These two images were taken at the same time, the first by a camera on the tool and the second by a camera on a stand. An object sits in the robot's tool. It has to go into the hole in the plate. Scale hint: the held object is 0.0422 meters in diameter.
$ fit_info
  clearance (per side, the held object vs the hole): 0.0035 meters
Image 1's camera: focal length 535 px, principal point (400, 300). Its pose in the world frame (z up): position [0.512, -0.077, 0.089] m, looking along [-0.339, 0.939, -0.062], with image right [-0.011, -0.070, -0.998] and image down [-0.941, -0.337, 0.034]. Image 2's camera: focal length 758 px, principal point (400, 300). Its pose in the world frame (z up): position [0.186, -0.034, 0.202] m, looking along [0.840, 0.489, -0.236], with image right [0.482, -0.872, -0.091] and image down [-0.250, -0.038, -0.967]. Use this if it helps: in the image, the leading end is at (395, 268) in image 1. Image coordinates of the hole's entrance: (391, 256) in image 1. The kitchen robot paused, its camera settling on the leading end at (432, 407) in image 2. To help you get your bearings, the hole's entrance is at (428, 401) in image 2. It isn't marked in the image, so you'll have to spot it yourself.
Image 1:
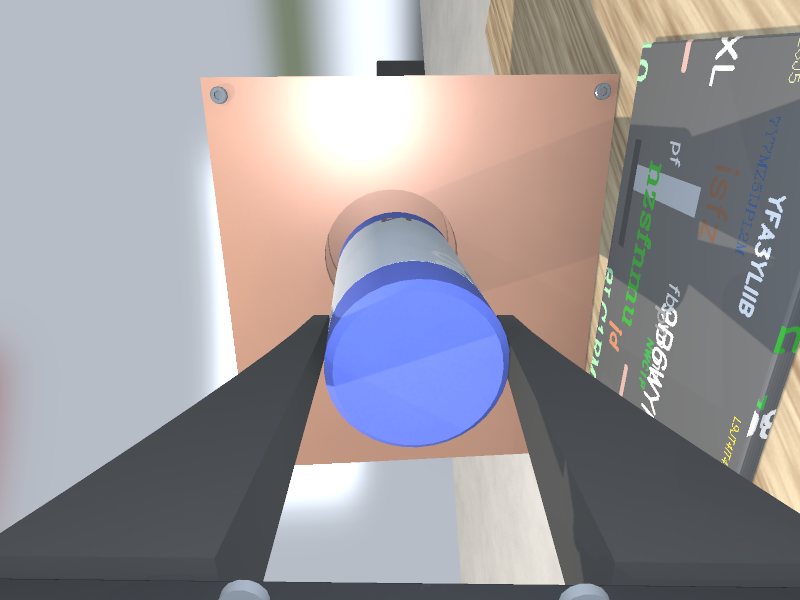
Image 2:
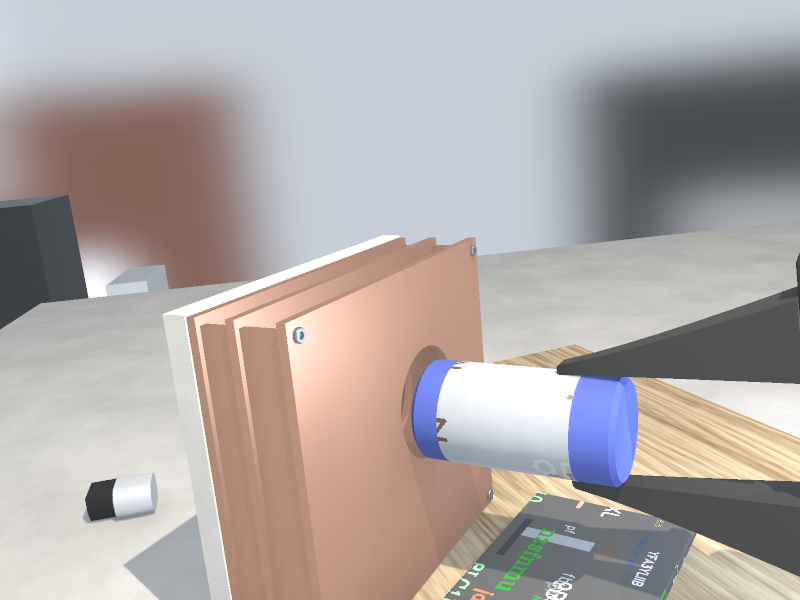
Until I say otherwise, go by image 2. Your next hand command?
Shift the object 2.6 mm toward the top of the picture and 2.7 mm further from the camera. Then guide it straight in.
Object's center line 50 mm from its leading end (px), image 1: (406, 318)
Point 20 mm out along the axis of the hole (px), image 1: (394, 271)
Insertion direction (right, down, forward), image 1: [-0.07, -0.34, 0.94]
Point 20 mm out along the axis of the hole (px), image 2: (470, 406)
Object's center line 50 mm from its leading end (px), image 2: (544, 421)
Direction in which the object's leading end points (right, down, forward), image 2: [-0.87, -0.04, 0.49]
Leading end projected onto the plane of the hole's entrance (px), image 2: (425, 407)
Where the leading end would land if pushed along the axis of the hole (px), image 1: (395, 265)
